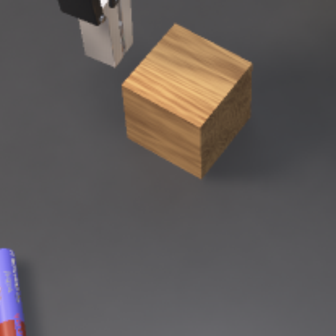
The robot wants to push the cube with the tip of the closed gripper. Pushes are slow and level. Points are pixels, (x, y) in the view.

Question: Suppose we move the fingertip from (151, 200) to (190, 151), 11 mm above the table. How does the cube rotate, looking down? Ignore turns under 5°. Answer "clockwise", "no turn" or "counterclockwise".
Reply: counterclockwise
